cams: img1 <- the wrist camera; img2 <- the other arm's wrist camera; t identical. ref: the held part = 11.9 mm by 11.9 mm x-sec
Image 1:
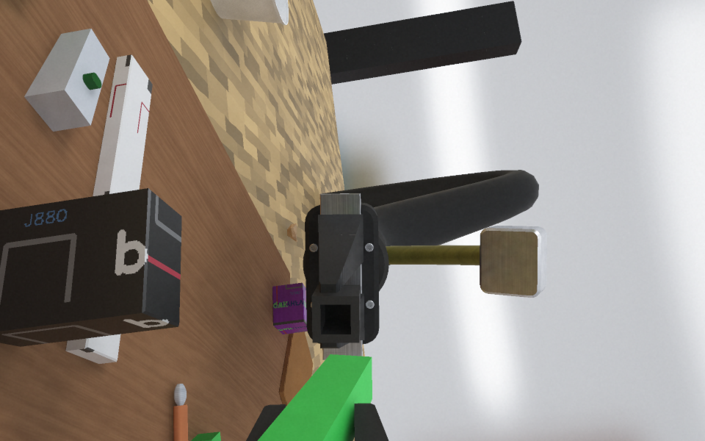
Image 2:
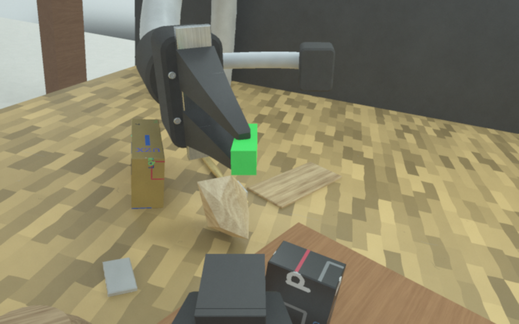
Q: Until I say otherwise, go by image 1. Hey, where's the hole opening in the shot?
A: (335, 319)
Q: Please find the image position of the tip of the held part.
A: (351, 376)
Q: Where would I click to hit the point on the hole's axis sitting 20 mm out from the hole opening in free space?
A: (331, 333)
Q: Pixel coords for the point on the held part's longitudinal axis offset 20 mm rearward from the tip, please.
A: (332, 405)
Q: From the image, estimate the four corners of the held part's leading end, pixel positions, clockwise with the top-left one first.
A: (330, 354), (371, 356), (372, 399), (330, 395)
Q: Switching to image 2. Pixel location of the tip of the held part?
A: (243, 163)
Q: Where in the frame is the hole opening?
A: (236, 276)
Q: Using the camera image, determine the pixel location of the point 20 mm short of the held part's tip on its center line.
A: (245, 151)
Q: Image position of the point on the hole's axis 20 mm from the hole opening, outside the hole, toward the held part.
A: (238, 237)
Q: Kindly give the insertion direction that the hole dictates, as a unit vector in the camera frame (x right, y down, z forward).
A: [0.00, 0.46, -0.89]
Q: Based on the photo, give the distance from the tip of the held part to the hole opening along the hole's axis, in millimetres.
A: 64
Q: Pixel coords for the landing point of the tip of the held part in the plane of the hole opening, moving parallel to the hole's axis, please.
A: (236, 255)
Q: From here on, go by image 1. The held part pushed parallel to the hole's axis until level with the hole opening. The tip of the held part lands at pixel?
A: (357, 318)
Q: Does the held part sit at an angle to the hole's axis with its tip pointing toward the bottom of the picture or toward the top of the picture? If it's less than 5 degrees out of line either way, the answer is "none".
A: none
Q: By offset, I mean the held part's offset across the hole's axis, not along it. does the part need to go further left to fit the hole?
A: yes
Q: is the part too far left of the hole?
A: no
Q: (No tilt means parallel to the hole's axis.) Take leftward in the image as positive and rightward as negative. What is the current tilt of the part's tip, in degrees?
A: -11°
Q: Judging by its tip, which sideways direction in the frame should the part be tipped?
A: Left
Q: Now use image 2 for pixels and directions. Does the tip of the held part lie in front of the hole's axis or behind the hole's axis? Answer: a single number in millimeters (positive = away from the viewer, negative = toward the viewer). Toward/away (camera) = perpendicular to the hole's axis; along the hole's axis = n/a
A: -9
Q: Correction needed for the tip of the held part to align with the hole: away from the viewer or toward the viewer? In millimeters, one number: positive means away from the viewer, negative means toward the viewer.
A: 9
